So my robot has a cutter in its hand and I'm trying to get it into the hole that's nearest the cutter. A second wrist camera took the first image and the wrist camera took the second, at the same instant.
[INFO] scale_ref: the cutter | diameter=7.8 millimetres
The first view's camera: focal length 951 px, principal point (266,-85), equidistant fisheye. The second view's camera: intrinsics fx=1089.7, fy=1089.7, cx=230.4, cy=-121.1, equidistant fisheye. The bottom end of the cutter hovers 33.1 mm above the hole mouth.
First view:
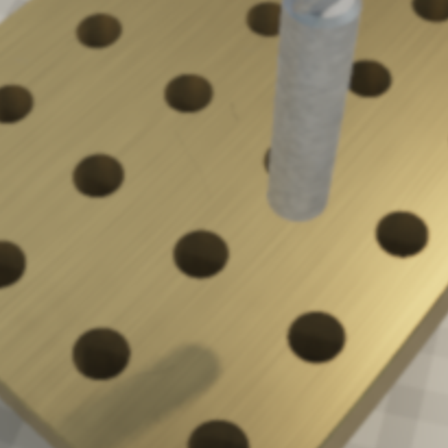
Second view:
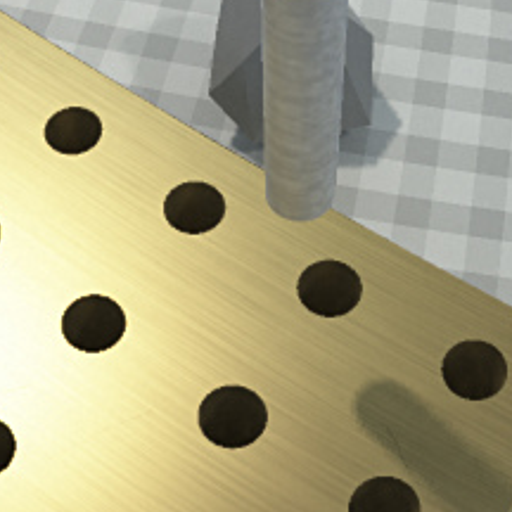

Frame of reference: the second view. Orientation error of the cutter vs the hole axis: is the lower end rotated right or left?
right
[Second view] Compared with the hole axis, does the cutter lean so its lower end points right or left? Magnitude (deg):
2° right
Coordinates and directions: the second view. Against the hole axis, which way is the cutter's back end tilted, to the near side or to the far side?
far side
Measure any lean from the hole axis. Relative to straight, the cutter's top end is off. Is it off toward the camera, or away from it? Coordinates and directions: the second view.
away
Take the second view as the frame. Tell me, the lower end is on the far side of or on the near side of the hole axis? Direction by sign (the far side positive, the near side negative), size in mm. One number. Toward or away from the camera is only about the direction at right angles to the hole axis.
-5
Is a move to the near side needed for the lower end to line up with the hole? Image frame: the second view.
no
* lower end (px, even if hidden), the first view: (297,198)
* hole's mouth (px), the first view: (316,337)
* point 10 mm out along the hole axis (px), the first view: (320,312)
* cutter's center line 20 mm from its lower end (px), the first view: (309,104)
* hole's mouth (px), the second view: (329,288)
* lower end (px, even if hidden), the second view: (300,195)
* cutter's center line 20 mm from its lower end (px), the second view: (302,85)
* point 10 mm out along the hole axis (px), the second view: (334,255)
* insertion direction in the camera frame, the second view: [0.01, 0.74, 0.68]
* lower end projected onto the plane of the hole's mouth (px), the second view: (289,317)
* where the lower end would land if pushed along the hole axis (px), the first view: (289,302)
